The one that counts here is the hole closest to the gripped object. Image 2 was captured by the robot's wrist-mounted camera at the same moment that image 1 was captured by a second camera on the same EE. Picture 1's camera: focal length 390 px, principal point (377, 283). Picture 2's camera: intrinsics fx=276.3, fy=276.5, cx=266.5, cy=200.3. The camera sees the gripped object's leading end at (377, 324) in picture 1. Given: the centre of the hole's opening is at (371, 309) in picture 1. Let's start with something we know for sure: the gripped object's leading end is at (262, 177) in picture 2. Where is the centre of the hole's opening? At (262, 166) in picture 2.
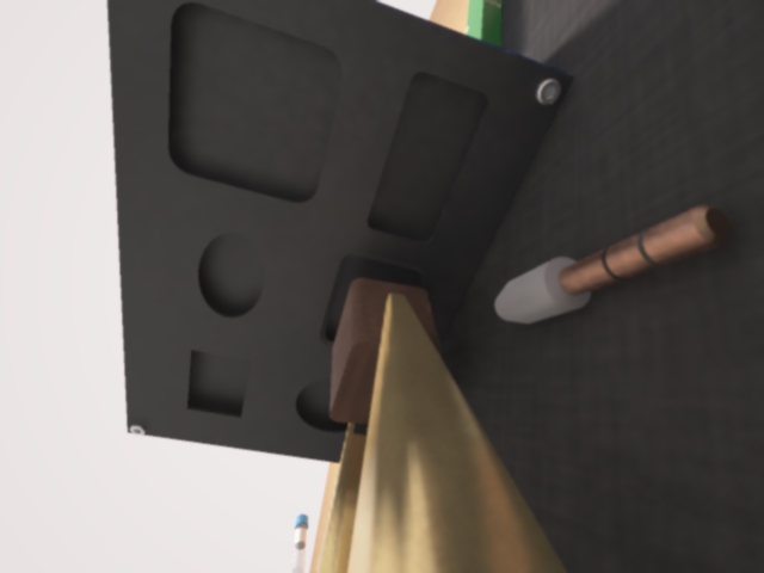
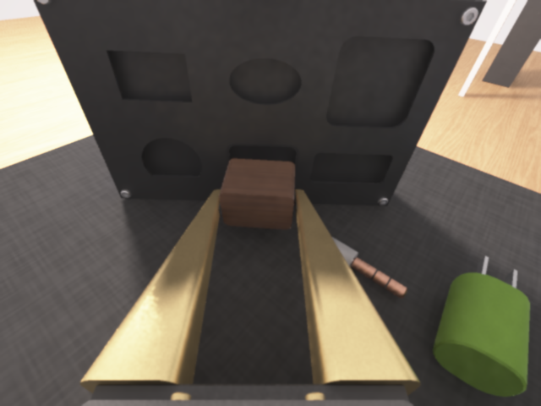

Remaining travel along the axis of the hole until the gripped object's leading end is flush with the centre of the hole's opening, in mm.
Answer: 8.4 mm
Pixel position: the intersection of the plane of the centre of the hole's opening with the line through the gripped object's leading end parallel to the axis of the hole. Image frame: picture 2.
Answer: (262, 169)
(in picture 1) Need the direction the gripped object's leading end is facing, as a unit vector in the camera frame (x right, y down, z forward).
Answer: [-0.06, -0.62, 0.78]
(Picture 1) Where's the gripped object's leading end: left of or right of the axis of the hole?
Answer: right
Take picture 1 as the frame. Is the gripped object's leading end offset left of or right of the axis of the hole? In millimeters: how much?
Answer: right, 1.9 mm
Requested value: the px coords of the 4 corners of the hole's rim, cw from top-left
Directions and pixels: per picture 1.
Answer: (348, 254), (426, 273), (391, 355), (322, 341)
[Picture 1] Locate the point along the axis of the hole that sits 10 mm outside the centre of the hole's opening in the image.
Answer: (372, 326)
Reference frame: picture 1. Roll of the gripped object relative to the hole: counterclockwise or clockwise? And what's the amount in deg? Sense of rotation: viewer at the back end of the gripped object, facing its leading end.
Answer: counterclockwise, 2 deg
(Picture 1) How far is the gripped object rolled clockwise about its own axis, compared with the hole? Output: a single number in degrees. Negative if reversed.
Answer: -2
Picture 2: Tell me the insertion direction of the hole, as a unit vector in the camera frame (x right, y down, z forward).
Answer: [0.00, -0.69, 0.72]
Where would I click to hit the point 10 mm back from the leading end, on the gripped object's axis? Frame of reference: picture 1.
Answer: (379, 345)
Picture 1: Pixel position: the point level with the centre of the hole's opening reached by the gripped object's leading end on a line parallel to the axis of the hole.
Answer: (376, 310)
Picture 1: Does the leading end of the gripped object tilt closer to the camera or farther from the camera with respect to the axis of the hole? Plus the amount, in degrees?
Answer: closer, 6 deg
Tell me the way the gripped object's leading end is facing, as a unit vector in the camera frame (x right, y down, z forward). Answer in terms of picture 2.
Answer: [0.09, -0.72, 0.69]
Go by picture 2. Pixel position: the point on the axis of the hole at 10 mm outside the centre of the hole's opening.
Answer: (262, 176)
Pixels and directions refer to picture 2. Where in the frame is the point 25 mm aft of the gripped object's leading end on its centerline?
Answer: (257, 208)
